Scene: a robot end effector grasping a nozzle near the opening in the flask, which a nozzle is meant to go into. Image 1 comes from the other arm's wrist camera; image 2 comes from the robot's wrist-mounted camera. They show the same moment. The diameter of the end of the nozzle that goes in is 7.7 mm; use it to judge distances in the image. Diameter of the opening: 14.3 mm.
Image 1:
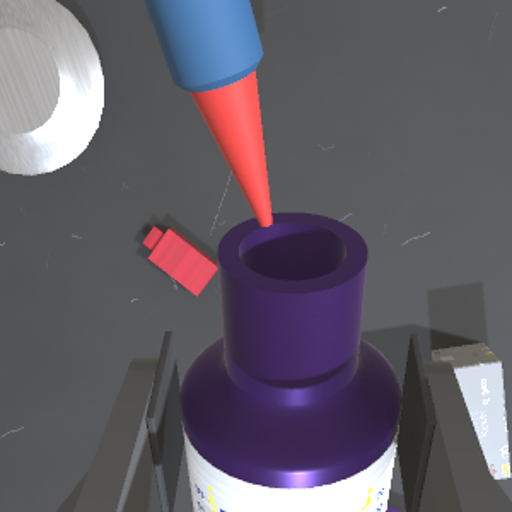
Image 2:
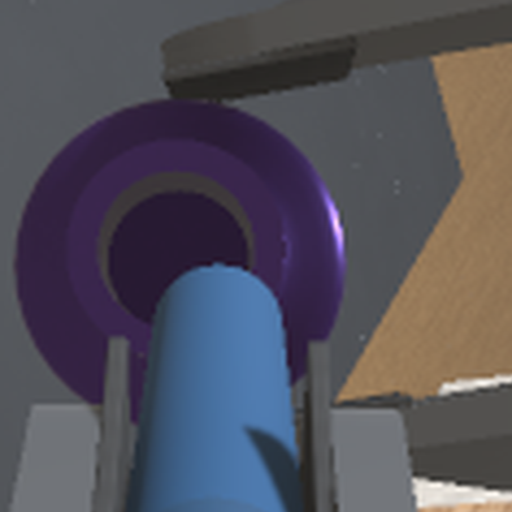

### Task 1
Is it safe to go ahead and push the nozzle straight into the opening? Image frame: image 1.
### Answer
Not yet. Swing the nozzle's rear end 15° right and 4° towards the camera, pivoting on its leading end. Shift the nozzle 3.3 mm right and 3.3 mm away from the camera. Then push it straight in.
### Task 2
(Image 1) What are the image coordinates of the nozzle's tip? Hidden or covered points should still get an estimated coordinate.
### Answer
(266, 224)
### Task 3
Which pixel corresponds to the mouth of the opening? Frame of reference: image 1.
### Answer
(292, 250)
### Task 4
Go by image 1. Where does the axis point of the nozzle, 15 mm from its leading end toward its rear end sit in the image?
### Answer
(228, 101)
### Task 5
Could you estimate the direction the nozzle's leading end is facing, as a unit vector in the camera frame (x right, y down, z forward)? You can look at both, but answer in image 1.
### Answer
[0.26, 0.72, 0.64]
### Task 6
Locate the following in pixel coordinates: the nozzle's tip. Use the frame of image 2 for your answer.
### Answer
(218, 276)
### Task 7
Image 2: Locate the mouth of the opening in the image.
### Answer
(176, 250)
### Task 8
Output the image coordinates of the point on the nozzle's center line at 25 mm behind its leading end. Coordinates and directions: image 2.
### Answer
(217, 349)
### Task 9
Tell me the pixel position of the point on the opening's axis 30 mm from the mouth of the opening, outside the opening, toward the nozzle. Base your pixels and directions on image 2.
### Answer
(170, 223)
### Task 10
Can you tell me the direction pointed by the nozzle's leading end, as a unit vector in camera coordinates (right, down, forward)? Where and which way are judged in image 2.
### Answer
[0.03, -0.37, 0.93]
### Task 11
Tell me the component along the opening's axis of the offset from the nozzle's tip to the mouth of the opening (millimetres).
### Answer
5.7
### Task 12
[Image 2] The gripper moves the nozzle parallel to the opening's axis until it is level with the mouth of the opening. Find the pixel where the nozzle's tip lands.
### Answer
(218, 279)
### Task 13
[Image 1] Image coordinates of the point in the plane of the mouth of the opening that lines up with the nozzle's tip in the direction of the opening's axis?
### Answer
(267, 263)
